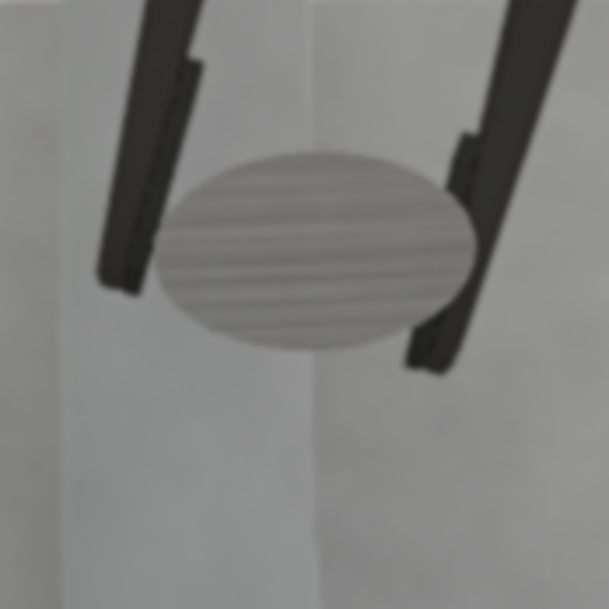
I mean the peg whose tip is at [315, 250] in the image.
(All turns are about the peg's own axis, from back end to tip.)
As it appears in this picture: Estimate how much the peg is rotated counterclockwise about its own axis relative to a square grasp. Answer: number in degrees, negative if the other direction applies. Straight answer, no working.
17
